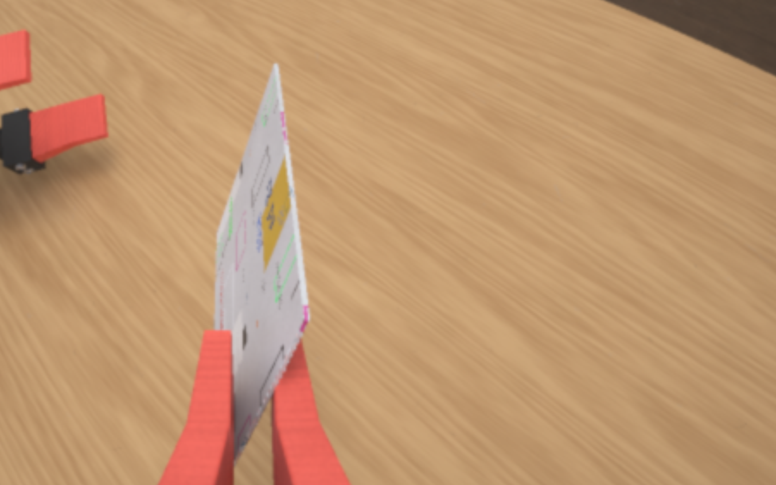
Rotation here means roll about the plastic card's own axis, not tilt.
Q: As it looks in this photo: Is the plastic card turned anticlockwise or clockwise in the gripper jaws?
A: clockwise
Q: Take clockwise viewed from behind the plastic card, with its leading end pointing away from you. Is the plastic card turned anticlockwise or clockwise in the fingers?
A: clockwise
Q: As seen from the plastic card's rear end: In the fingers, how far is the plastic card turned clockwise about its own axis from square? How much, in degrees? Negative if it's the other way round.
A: 17
